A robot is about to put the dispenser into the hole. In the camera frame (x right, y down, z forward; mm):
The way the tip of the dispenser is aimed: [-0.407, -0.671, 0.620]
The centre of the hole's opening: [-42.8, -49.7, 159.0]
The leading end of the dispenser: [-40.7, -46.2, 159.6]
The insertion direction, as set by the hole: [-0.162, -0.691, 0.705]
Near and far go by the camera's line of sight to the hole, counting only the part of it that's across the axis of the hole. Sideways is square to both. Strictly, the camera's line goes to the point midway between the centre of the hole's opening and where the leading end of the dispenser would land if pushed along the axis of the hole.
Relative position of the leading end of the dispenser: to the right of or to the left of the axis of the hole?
right
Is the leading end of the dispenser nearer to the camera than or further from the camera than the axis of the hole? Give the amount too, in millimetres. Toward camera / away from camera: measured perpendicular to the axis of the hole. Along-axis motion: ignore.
2.5 mm further
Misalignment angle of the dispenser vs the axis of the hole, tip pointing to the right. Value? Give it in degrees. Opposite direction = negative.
-15
